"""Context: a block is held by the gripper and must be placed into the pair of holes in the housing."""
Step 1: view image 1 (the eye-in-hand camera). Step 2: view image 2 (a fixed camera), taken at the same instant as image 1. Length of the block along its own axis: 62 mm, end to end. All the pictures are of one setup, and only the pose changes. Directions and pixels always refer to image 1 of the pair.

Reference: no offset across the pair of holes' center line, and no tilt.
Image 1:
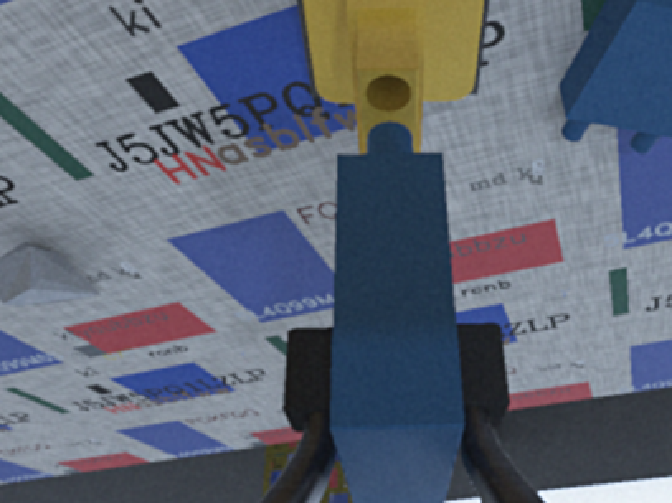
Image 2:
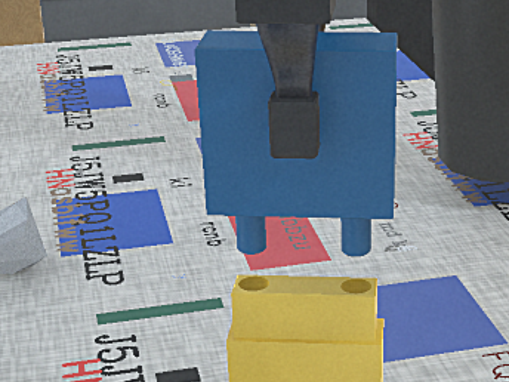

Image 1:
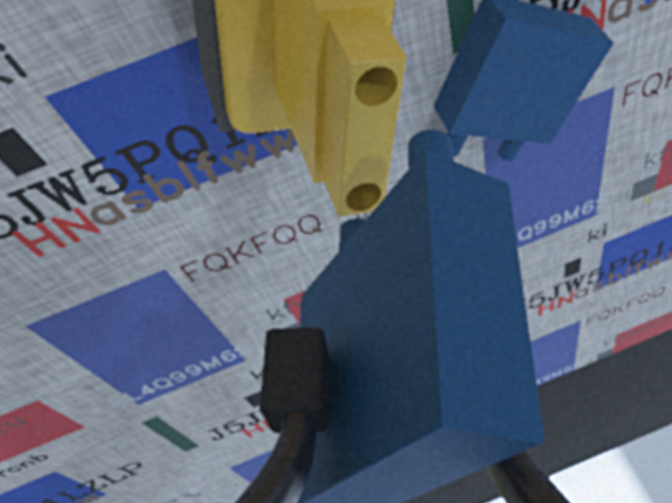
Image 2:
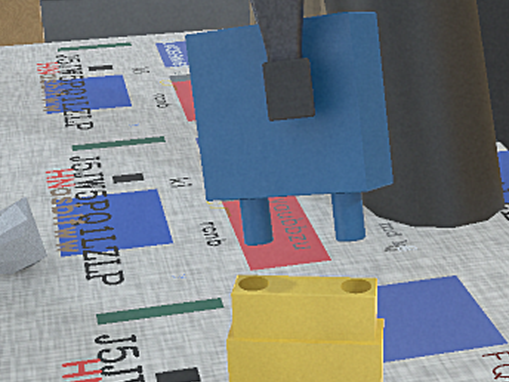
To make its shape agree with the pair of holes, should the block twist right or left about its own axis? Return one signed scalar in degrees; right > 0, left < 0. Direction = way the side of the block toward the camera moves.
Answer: -21

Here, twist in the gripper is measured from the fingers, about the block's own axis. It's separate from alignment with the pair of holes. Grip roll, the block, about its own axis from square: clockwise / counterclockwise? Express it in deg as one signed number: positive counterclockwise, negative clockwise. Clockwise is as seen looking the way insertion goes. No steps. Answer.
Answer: -31

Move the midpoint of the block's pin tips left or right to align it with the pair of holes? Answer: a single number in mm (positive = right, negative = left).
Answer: -0.1

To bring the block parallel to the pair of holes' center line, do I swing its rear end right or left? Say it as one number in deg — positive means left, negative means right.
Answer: -19

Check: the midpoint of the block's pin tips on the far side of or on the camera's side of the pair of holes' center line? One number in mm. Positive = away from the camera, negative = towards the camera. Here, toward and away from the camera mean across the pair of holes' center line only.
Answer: -0.1
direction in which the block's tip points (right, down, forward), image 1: [-0.03, -0.88, 0.47]

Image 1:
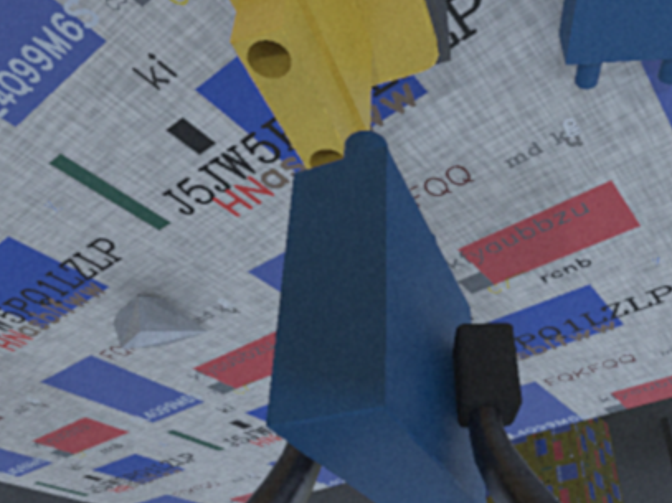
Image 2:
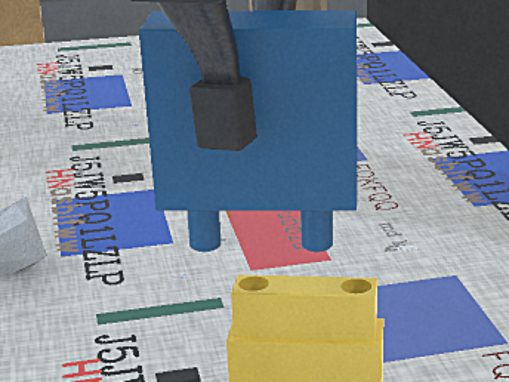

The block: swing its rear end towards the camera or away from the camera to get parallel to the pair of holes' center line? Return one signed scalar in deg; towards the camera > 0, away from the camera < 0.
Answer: 0

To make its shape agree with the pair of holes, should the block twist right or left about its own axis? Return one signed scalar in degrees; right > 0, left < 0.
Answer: 3

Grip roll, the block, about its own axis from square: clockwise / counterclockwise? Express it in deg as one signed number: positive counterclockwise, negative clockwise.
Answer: 20

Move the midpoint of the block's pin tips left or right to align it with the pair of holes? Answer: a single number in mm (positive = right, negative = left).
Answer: -21.5

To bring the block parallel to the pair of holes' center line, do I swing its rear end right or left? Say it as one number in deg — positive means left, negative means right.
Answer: 0

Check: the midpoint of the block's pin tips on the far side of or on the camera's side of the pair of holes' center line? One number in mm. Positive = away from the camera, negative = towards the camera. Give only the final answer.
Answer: 0.7
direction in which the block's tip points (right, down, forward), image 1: [-0.02, -0.85, 0.53]
